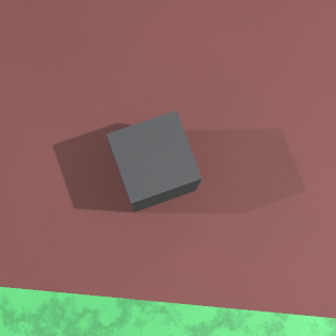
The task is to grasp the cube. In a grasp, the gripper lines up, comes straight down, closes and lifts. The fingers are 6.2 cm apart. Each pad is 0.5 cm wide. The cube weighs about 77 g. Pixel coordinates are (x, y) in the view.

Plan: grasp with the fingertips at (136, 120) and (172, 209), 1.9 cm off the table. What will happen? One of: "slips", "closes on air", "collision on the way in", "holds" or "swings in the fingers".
holds
